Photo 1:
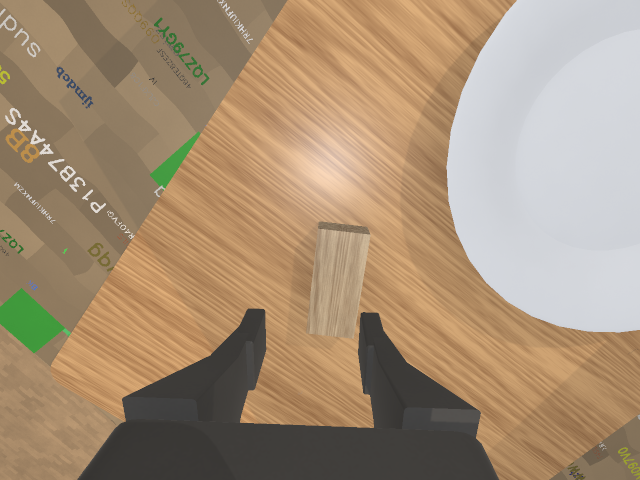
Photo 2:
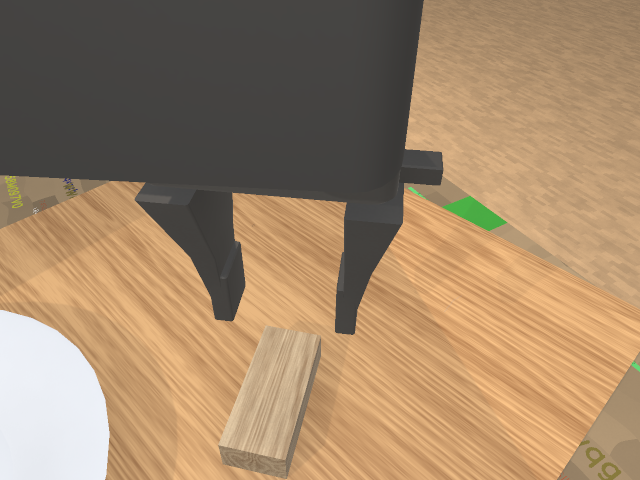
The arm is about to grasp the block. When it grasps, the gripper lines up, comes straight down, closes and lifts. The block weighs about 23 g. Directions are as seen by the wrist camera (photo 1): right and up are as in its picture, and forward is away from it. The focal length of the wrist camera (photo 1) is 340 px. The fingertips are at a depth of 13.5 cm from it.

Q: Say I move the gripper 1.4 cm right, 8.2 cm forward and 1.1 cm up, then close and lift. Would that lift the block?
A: Yes.

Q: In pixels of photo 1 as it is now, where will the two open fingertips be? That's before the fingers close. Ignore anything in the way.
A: [307, 278] and [365, 280]
